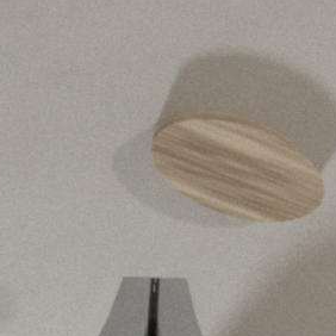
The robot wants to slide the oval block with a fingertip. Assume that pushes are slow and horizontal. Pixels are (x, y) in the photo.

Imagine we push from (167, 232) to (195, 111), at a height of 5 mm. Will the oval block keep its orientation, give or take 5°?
No

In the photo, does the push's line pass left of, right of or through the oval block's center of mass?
Left of it

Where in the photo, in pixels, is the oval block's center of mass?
(237, 166)

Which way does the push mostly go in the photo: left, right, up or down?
up
